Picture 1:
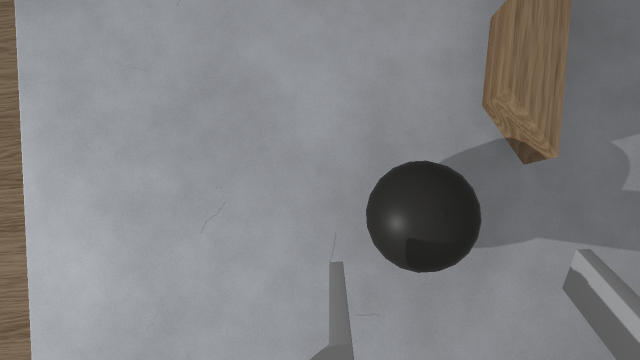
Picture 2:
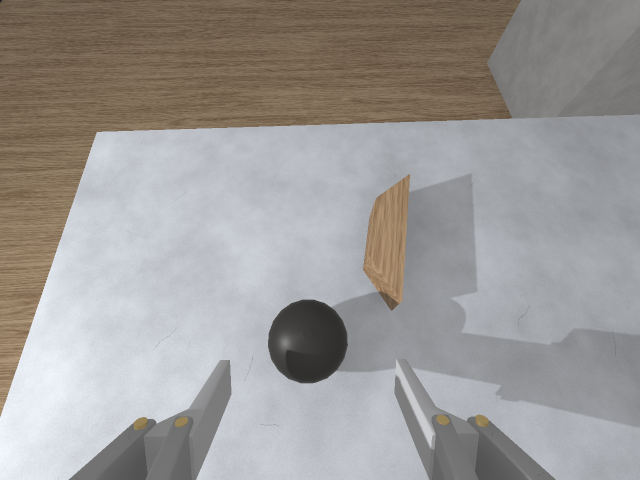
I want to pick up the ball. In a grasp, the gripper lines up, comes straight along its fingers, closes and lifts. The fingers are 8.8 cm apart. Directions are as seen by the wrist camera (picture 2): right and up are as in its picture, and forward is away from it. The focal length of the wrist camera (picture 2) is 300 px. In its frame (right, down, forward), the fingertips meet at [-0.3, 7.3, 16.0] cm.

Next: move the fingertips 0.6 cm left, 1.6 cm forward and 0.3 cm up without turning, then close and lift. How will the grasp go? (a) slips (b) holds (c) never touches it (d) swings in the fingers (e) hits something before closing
a
